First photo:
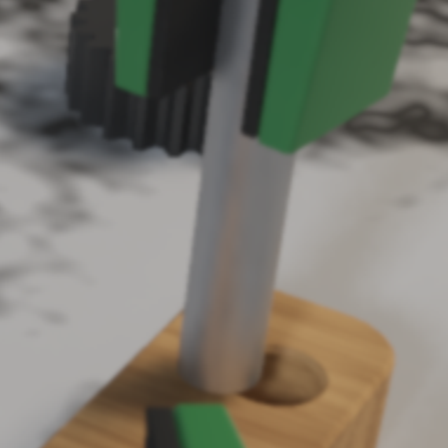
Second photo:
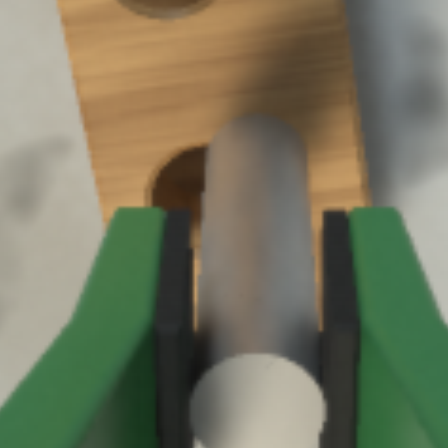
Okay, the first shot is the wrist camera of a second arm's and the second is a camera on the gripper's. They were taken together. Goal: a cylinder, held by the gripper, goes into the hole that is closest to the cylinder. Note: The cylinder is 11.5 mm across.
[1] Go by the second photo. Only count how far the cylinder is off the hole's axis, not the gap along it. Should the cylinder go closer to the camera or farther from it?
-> Farther
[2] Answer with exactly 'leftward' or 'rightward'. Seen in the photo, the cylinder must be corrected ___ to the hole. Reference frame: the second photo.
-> leftward
